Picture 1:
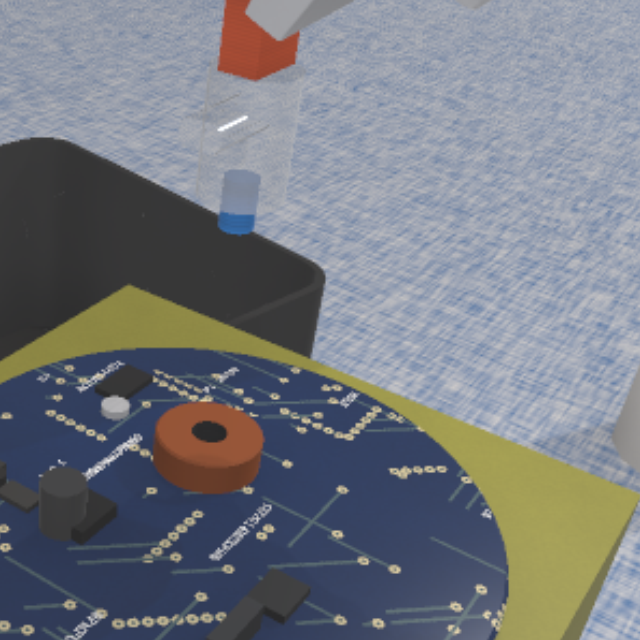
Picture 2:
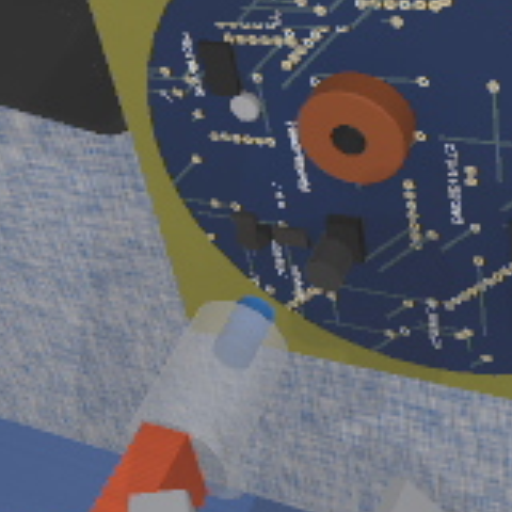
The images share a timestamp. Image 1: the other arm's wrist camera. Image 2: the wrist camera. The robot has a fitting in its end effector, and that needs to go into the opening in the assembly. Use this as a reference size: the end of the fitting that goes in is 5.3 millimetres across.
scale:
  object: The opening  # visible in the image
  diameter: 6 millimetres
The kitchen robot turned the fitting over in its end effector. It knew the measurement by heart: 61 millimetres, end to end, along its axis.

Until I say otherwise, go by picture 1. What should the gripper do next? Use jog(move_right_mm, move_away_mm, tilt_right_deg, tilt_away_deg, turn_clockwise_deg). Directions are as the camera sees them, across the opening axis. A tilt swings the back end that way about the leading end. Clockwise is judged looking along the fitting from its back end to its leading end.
jog(0.1, 0.1, 0, 0, 0)
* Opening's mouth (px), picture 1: (209, 431)
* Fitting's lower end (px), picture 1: (235, 227)
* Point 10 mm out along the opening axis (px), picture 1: (216, 382)
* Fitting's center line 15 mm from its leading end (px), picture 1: (248, 129)
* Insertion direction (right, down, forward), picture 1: [-0.06, 0.82, 0.57]
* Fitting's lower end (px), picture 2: (256, 309)
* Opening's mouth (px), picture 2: (348, 140)
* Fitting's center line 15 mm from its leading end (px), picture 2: (207, 398)
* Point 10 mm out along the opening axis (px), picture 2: (326, 179)
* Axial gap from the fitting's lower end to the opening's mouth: 37.6 mm
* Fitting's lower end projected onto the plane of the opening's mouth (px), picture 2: (348, 141)
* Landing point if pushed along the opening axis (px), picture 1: (209, 432)
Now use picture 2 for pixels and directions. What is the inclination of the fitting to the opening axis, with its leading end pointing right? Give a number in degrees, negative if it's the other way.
0
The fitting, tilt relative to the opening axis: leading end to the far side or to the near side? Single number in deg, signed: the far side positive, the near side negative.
0
